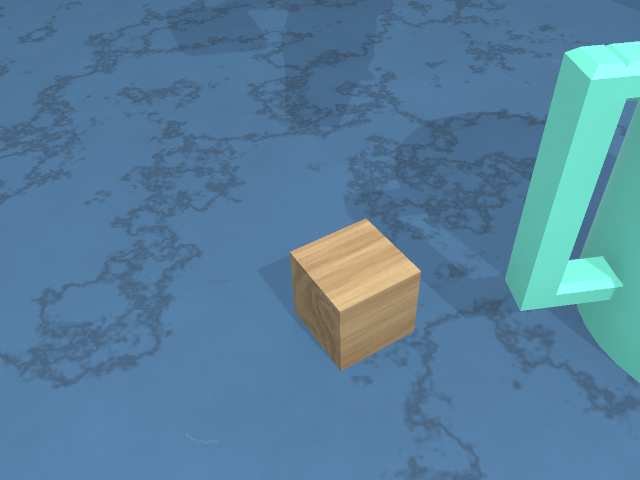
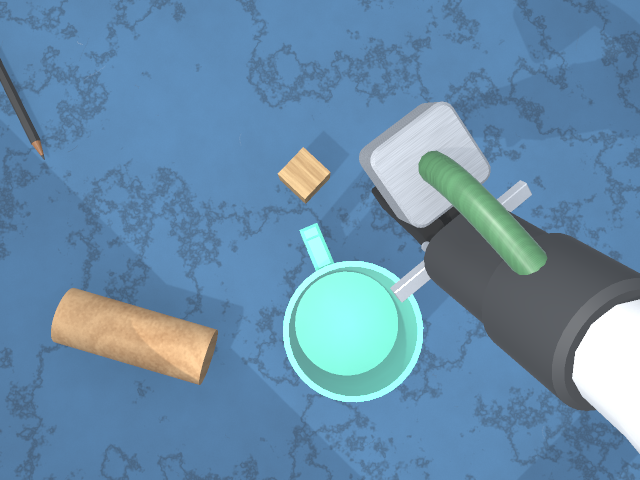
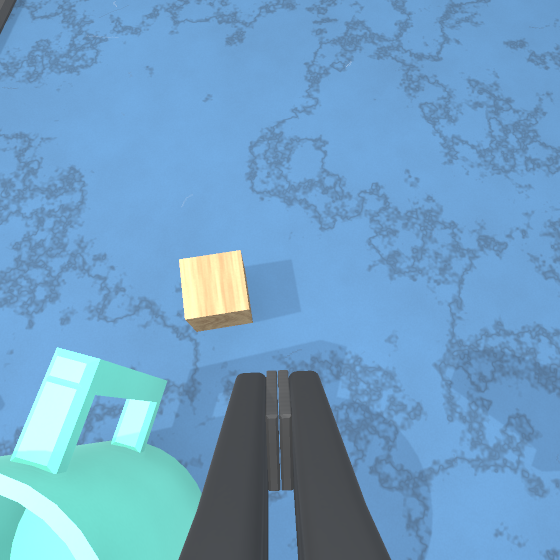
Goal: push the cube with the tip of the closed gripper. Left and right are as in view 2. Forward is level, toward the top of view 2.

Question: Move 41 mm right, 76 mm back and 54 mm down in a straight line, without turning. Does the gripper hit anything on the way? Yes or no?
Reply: No
